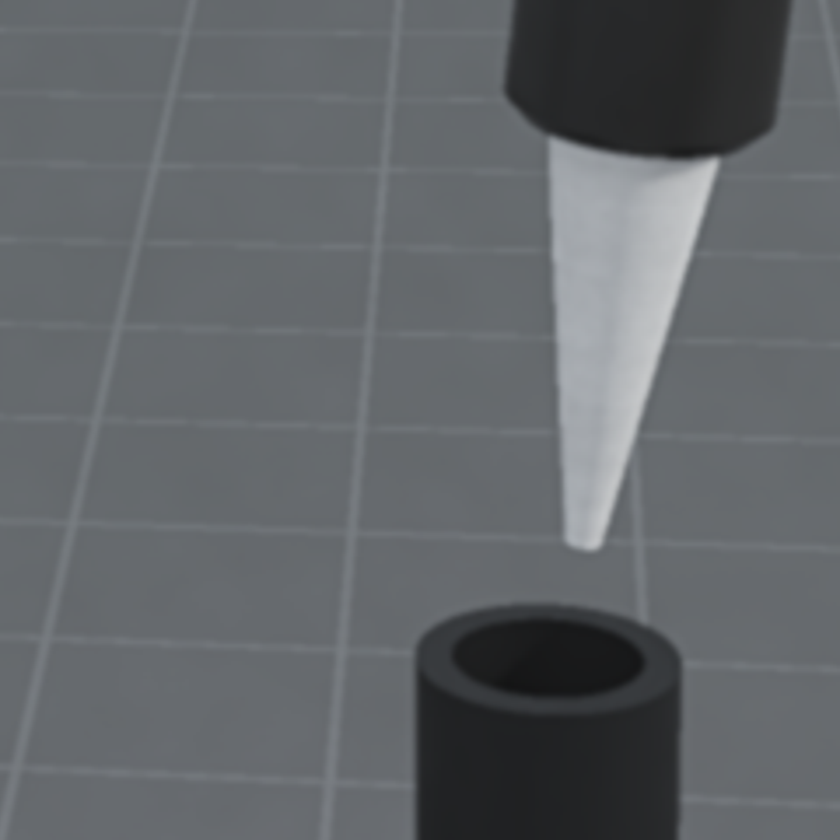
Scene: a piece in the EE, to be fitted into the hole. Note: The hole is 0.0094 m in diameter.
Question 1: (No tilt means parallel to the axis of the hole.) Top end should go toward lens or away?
toward
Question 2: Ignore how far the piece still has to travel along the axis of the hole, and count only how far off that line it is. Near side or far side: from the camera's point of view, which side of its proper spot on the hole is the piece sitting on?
Near side
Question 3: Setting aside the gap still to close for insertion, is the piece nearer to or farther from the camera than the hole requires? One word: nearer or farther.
nearer
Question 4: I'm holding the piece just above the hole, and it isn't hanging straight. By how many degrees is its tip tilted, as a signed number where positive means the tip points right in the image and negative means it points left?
-6°
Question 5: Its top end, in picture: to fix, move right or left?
left
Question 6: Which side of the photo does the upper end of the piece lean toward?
The right.
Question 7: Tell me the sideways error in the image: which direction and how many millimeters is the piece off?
Right, 2 mm
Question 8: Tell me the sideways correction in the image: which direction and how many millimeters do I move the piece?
Left, 2 mm
